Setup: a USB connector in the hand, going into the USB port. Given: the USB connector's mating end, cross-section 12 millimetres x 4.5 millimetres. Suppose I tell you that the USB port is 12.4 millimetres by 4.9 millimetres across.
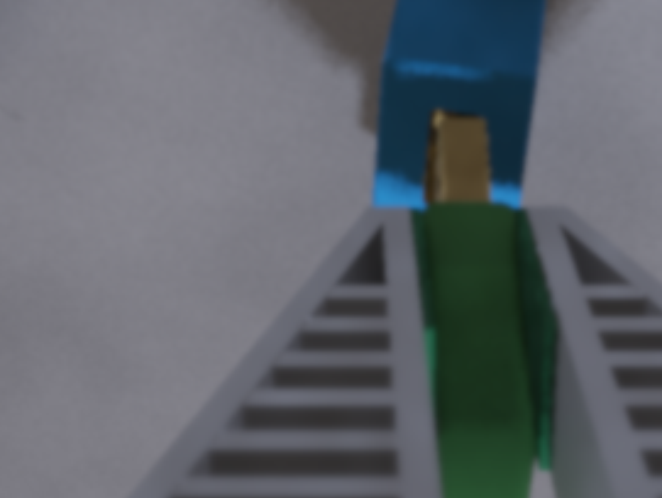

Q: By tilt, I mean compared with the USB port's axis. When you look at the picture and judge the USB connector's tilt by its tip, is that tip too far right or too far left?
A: The tip is too far left.

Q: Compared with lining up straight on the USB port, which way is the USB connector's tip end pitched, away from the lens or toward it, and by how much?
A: Toward the lens, 6°

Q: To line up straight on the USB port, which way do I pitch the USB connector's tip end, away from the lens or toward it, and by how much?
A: Away from the lens, 6°

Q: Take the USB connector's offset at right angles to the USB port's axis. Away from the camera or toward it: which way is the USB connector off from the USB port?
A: toward

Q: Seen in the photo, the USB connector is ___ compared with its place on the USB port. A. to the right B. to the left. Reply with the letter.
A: A

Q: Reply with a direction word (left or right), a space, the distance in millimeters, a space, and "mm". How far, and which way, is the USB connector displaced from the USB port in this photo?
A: right 0.9 mm

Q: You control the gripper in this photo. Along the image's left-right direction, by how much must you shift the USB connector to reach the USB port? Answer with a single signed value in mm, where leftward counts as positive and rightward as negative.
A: +0.9 mm
